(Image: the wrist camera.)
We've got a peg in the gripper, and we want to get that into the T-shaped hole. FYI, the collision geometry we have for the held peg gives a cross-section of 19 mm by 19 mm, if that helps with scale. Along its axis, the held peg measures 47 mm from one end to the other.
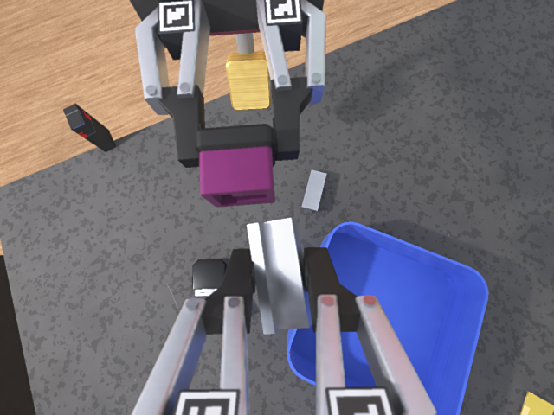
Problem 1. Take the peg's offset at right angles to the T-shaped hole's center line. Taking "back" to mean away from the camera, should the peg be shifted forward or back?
forward
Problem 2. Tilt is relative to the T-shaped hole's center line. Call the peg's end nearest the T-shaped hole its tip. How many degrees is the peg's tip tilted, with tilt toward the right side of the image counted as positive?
-5°
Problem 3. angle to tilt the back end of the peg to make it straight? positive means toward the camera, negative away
+5°
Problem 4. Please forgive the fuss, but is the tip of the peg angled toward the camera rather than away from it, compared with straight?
Yes
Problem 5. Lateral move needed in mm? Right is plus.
-14 mm
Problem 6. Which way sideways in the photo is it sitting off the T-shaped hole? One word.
right
